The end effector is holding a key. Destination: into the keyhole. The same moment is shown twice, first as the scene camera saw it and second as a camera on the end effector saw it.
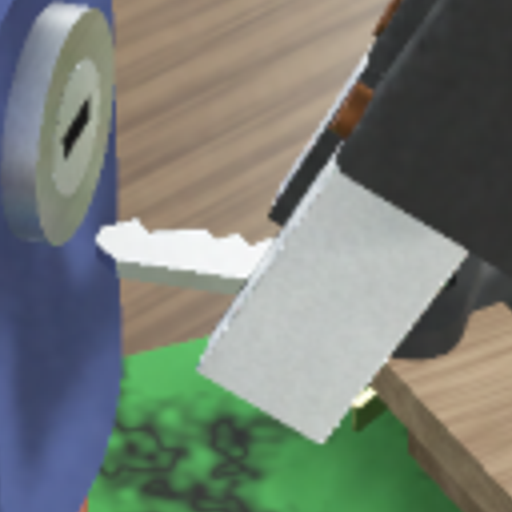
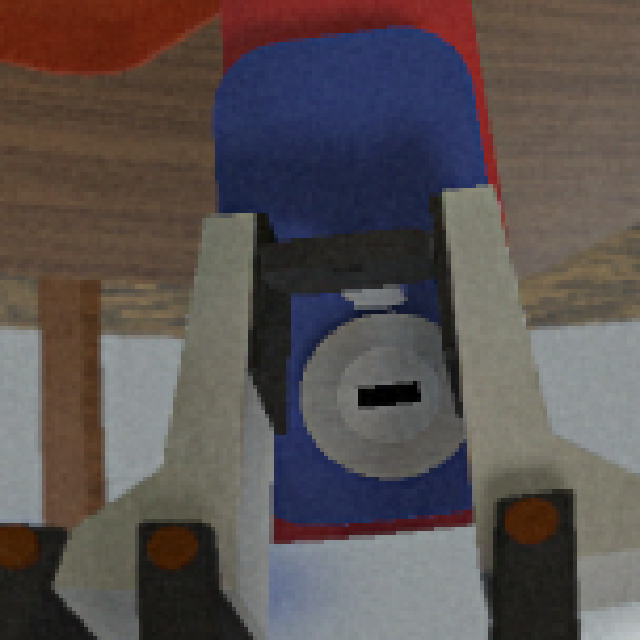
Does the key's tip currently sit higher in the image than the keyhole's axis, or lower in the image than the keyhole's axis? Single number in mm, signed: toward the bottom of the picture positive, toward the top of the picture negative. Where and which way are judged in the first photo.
+10.7
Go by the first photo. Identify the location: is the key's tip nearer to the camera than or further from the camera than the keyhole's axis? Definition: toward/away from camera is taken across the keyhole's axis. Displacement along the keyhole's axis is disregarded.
Further
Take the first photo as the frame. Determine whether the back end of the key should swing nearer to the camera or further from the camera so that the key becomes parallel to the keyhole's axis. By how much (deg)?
Further, 0.3 degrees
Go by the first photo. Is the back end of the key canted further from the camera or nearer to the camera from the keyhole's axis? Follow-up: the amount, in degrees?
Nearer, 0.3 degrees
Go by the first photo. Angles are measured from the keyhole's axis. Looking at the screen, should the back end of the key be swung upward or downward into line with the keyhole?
downward
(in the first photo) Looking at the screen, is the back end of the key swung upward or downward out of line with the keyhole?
upward
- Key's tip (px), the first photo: (99, 243)
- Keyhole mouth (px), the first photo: (76, 127)
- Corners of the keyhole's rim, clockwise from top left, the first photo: (89, 92), (90, 117), (63, 163), (62, 137)
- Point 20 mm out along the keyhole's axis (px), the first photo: (273, 163)
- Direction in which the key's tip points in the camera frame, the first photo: [-0.97, -0.16, 0.21]
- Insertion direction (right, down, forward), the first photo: [-0.96, -0.20, 0.20]
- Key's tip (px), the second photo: (380, 299)
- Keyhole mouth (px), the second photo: (388, 394)
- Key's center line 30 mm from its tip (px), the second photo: (350, 262)
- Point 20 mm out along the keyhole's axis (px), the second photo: (373, 378)
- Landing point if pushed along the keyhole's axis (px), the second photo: (382, 302)
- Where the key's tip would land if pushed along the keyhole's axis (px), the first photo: (79, 239)
